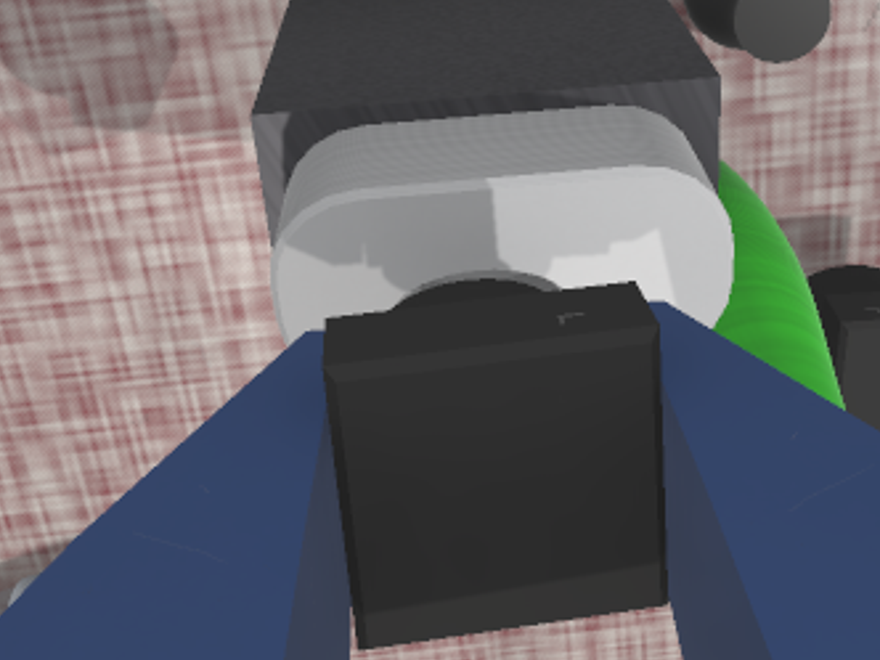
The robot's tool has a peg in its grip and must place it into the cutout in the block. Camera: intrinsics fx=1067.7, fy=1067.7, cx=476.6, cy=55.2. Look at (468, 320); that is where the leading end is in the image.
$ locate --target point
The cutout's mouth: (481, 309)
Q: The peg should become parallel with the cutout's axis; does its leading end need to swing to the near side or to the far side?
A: near side
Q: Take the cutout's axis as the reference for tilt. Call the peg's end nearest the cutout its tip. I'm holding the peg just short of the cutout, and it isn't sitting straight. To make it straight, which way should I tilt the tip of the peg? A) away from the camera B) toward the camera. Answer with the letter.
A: B
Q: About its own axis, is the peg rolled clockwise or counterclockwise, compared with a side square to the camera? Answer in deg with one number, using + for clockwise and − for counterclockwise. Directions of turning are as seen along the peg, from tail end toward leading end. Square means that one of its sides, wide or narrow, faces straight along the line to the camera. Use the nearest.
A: 6.3
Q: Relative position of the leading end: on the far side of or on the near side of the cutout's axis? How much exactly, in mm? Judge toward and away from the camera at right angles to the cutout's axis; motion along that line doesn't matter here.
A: 3 mm to the near side
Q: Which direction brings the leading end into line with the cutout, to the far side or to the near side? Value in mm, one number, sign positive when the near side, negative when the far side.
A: -3
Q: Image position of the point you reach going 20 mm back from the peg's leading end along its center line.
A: (490, 424)
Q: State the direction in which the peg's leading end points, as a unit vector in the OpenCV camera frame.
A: [-0.11, -0.24, 0.96]
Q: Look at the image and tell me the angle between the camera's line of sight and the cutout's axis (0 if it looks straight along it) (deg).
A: 35.2
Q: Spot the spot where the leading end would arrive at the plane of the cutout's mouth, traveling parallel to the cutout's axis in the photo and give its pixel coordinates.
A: (466, 288)
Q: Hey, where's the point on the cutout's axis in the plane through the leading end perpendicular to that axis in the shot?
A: (484, 342)
